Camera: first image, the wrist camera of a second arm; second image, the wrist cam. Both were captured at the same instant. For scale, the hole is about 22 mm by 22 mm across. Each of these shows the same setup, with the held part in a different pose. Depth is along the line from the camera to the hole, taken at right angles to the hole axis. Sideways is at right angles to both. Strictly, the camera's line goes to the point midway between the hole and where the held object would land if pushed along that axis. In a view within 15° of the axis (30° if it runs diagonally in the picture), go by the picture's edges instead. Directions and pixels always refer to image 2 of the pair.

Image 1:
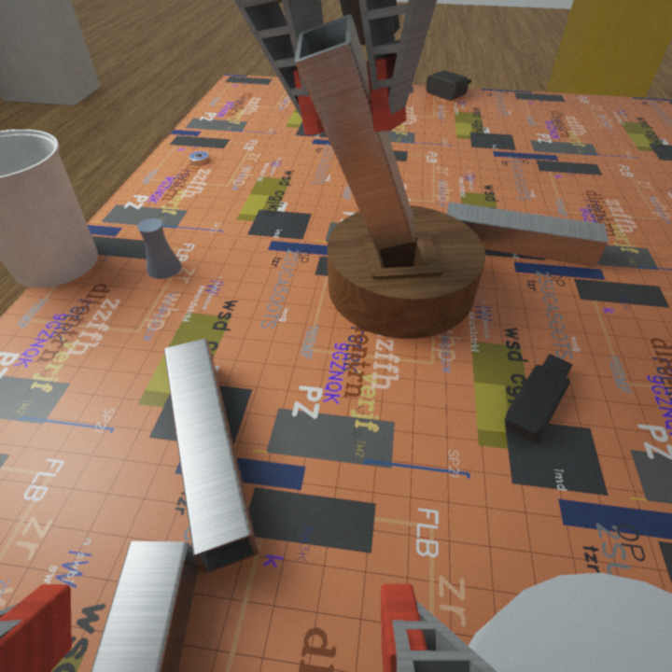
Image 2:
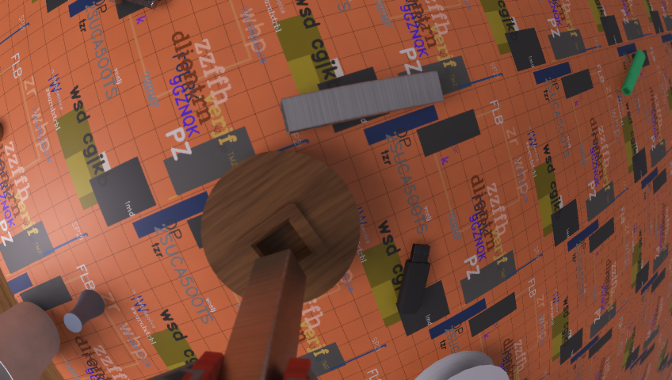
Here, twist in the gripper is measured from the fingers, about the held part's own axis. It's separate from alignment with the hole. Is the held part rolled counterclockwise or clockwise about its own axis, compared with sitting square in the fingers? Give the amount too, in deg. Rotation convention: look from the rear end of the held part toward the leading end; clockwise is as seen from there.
counterclockwise, 21°
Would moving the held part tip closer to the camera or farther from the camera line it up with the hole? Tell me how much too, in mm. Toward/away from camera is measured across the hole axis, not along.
closer, 5 mm
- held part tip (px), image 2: (280, 269)
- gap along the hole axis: 15 mm

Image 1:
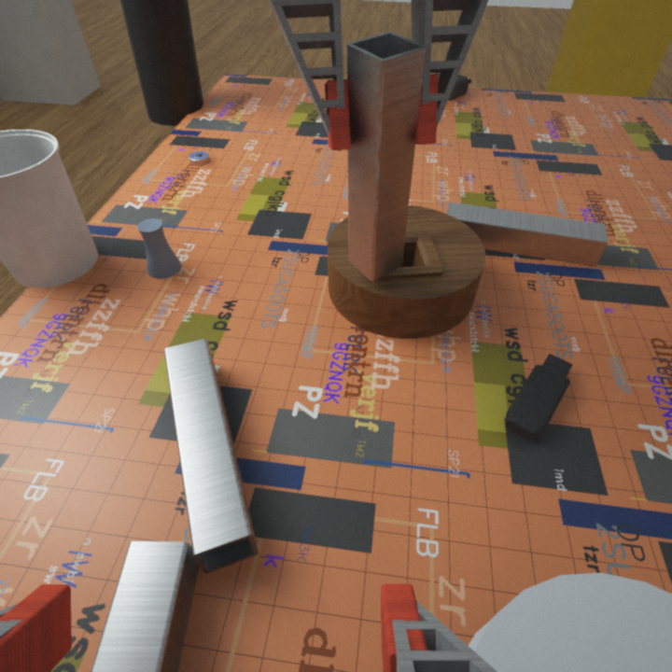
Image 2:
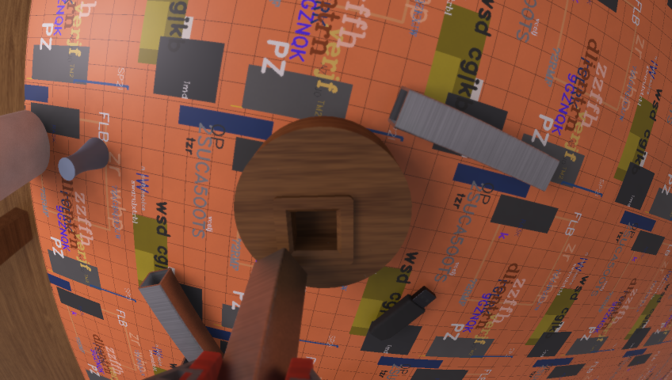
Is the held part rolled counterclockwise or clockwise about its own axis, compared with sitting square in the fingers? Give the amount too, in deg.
counterclockwise, 31°
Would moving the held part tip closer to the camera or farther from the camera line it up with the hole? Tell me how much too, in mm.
closer, 20 mm
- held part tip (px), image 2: (280, 269)
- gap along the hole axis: 7 mm

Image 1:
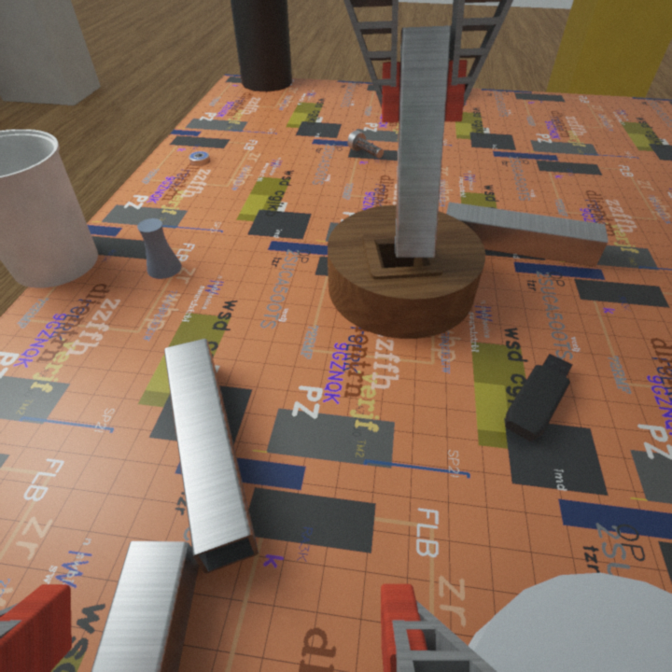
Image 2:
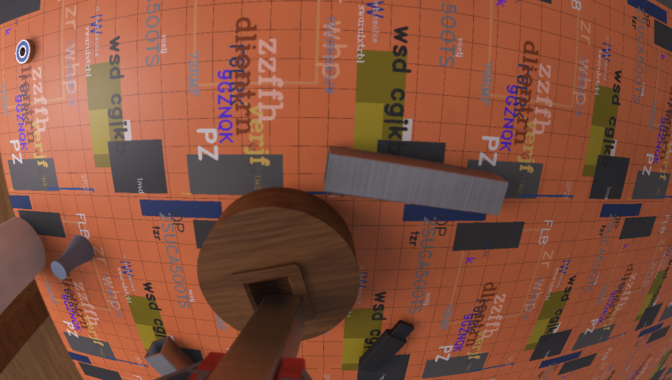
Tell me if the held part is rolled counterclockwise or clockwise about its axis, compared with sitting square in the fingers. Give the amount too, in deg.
counterclockwise, 1°
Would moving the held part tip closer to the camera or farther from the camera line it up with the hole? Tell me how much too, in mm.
closer, 4 mm
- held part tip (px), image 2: (285, 312)
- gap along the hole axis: 5 mm

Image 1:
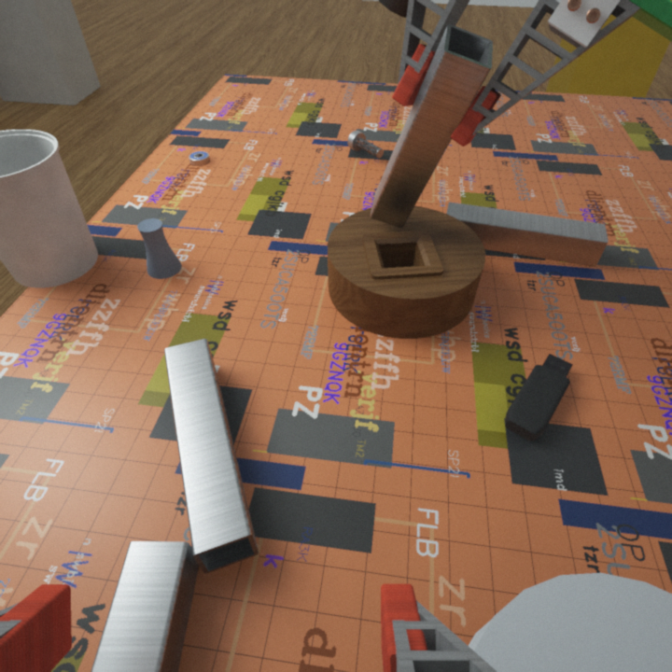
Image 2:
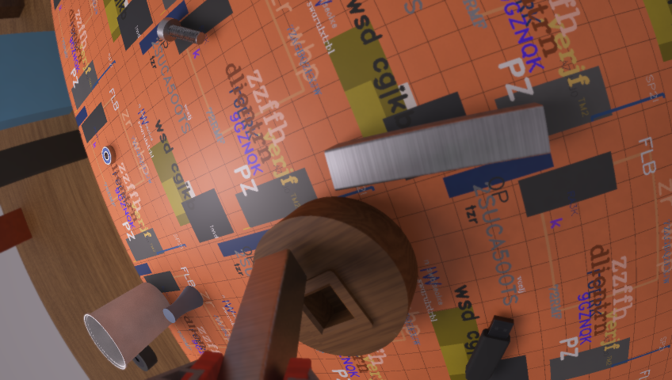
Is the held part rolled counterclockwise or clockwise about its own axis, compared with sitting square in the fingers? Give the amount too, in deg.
counterclockwise, 23°
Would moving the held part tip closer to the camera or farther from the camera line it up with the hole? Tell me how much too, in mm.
farther, 9 mm
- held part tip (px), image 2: (280, 269)
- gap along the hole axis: 6 mm
